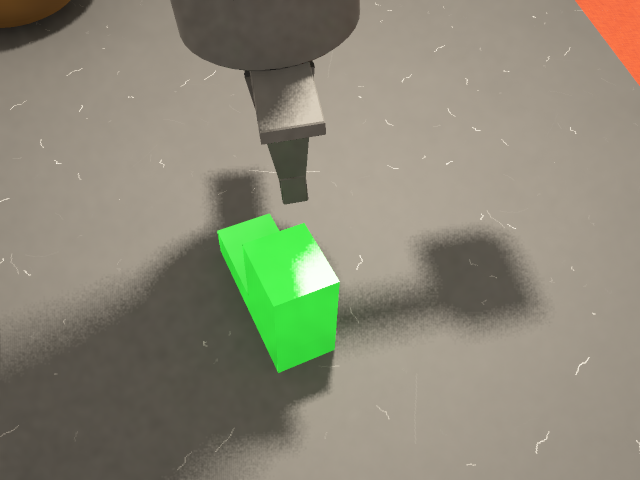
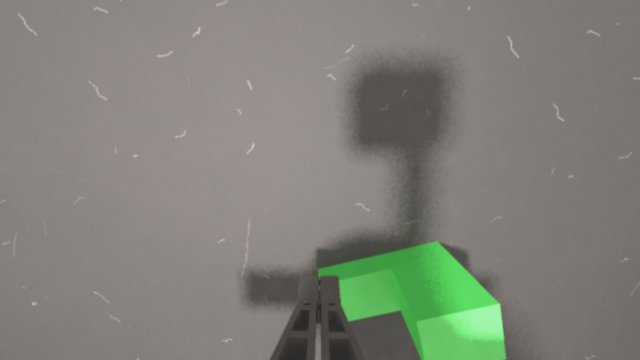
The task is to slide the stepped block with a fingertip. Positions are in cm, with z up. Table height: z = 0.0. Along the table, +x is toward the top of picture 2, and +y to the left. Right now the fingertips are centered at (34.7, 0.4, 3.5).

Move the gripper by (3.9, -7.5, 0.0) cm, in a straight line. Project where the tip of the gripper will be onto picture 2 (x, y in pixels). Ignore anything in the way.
(473, 215)

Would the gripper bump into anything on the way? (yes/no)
no
